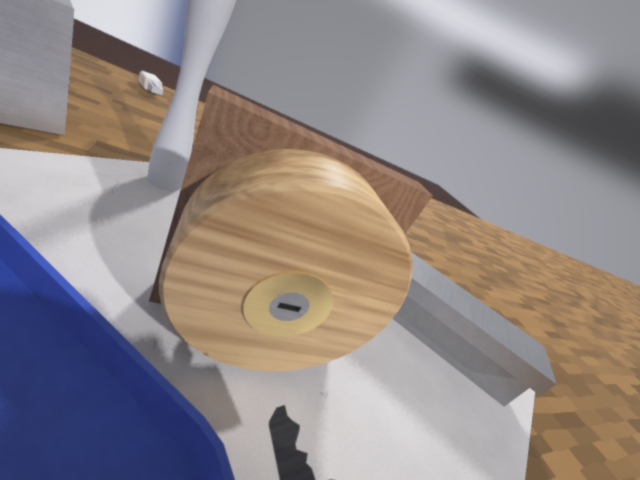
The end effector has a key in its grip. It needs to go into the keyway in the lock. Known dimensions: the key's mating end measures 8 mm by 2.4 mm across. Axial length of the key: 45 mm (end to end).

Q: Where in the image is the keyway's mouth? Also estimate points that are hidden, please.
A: [289, 307]
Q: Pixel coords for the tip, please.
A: [280, 408]
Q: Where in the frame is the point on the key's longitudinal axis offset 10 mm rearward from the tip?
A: [290, 447]
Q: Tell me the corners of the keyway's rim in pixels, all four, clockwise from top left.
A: [279, 302], [302, 307], [298, 312], [276, 307]
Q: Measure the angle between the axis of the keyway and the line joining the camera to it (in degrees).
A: 47.2
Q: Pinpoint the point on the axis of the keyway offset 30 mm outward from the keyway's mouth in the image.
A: [299, 391]
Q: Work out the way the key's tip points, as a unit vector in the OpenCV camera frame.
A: [-0.33, -0.58, 0.75]
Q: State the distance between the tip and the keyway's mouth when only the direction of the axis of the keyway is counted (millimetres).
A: 30.4
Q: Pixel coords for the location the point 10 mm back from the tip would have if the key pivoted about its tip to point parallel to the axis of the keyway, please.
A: [283, 448]
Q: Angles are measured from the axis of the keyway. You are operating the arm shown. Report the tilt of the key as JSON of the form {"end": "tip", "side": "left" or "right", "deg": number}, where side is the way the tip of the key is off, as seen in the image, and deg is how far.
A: {"end": "tip", "side": "left", "deg": 9.5}
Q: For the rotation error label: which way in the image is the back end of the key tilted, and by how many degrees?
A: Right, 9.5°
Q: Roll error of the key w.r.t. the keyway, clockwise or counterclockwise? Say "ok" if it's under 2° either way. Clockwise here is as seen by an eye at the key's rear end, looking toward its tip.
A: Counterclockwise
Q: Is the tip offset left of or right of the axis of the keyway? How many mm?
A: 5.5 mm left
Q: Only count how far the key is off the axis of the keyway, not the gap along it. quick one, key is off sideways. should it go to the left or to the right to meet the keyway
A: to the right
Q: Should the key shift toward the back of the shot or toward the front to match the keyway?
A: Toward the front
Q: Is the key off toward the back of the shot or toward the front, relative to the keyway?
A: Toward the back
